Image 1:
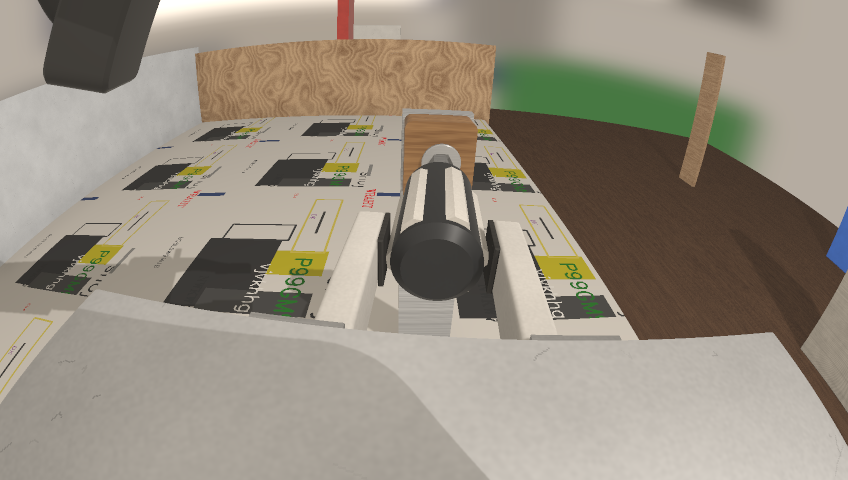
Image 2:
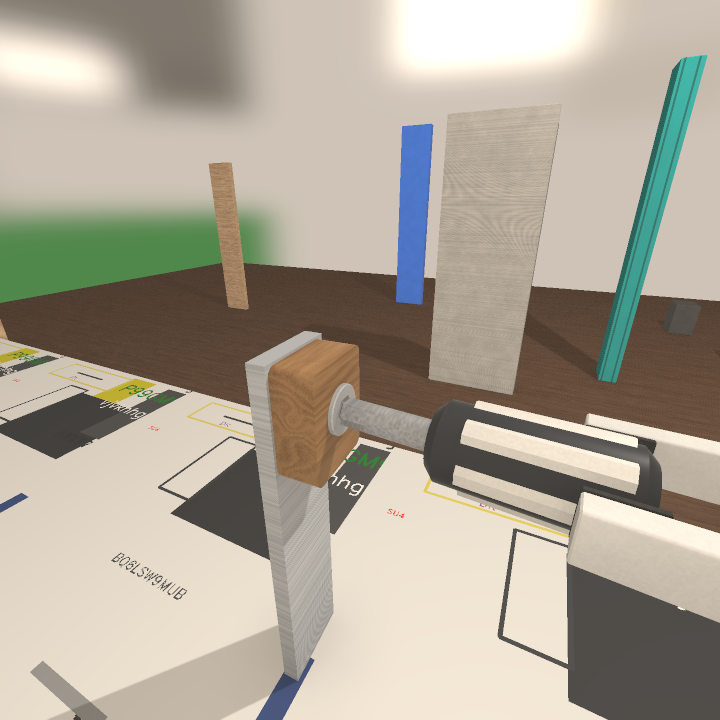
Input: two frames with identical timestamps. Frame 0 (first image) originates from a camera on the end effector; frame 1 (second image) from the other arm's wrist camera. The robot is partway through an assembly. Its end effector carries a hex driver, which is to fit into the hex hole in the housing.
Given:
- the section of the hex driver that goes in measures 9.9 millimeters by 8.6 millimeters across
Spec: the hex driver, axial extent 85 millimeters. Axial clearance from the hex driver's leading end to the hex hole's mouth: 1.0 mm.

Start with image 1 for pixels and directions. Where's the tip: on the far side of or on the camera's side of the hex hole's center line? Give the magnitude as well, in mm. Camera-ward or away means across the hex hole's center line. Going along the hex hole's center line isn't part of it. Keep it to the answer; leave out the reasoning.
1 mm to the camera's side

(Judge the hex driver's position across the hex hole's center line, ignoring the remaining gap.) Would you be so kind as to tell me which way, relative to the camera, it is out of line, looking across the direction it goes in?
Toward the camera

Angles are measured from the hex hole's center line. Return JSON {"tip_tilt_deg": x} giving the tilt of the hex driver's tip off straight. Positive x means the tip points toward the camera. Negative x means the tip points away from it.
{"tip_tilt_deg": -2.4}

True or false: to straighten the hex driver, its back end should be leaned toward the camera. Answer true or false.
false

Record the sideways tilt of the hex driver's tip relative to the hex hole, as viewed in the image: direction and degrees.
Right, 5.7°

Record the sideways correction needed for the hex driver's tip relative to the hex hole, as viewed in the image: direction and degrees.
Left, 5.7°

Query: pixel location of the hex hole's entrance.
[441, 163]

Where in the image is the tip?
[439, 163]

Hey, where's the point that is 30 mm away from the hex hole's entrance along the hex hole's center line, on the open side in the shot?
[449, 189]

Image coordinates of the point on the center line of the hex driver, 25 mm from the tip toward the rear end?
[438, 183]

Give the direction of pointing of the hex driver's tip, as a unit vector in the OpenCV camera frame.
[0.04, -0.51, 0.86]

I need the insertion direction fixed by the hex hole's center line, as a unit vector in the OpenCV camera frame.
[-0.07, -0.52, 0.85]

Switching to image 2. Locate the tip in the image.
[345, 411]

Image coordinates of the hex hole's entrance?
[344, 409]

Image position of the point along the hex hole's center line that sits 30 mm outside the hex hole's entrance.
[430, 429]

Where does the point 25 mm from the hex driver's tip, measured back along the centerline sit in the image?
[413, 431]

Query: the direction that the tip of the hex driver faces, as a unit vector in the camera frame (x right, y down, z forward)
[-0.86, -0.19, 0.47]

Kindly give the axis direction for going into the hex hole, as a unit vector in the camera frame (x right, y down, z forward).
[-0.91, -0.15, 0.38]

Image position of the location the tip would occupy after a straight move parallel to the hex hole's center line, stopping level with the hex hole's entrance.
[343, 410]

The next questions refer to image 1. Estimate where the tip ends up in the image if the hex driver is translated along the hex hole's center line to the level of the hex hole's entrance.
[438, 162]
